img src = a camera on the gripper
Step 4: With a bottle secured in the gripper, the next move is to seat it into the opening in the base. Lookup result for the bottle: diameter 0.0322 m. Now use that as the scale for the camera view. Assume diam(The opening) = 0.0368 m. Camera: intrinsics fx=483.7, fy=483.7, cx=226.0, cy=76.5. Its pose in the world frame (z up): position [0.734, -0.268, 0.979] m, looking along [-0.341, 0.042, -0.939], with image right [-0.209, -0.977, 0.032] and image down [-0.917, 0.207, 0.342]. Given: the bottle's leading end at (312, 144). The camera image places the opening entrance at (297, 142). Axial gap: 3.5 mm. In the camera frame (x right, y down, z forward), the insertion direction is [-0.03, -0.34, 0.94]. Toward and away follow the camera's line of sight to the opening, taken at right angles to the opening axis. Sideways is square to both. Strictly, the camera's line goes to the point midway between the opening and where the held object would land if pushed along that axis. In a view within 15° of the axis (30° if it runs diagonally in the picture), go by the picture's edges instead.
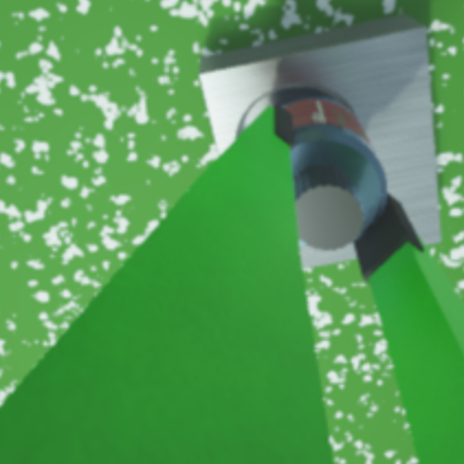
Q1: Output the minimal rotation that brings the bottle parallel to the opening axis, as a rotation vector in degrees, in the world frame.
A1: [6, -8, 0]
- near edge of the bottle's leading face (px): (297, 104)
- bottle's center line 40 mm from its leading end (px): (324, 206)
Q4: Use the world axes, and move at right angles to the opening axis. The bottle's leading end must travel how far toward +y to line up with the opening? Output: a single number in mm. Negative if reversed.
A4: +4.1
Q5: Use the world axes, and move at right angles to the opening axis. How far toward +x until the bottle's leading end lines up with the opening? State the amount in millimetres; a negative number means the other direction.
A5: -0.1
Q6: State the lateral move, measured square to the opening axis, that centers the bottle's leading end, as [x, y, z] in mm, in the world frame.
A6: [-0.1, 4.1, 0.0]
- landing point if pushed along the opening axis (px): (310, 139)
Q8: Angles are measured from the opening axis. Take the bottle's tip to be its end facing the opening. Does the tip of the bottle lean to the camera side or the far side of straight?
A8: It leans to the far side, by 9.2°.
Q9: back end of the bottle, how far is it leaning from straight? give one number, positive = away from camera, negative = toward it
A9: -9.2°
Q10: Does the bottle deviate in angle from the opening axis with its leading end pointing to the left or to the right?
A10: right
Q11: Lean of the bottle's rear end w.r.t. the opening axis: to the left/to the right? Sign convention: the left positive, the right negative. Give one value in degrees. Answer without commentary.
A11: +4.5
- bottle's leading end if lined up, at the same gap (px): (299, 147)
